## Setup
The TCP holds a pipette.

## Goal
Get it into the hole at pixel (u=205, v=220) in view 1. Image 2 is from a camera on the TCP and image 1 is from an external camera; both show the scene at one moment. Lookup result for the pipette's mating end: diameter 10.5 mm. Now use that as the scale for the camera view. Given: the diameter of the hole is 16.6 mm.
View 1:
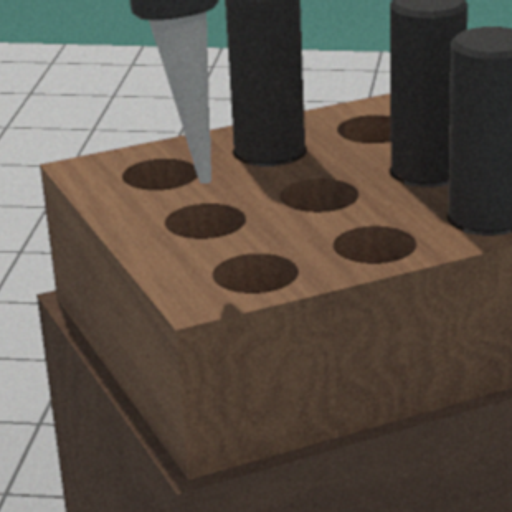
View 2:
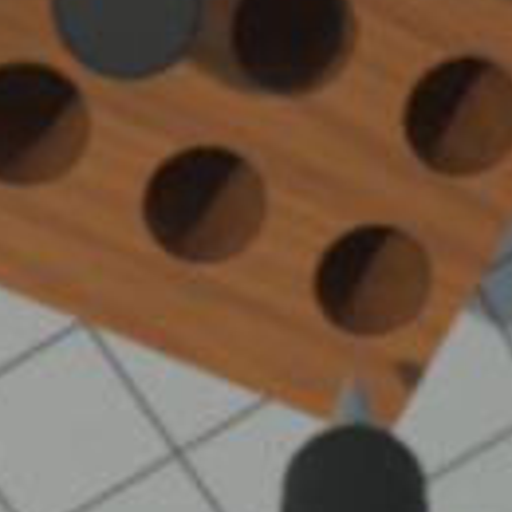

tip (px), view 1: (205, 181)
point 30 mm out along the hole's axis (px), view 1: (195, 80)
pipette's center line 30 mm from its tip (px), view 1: (178, 19)
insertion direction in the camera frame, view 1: [0.01, 0.84, 0.54]
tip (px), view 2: (354, 381)
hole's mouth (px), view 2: (205, 205)
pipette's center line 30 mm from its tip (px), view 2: (354, 481)
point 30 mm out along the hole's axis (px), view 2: (229, 287)
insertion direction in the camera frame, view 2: [-0.17, -0.37, 0.91]
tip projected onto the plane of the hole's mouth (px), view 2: (330, 322)
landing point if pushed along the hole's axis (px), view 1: (212, 276)
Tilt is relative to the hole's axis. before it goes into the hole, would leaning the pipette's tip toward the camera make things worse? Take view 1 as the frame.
yes
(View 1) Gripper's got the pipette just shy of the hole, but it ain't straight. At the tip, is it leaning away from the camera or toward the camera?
Toward
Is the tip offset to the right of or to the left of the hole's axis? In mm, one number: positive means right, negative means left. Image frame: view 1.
0.6
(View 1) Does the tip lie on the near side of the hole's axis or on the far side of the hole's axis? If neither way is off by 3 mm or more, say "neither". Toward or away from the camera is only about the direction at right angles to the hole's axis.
near side
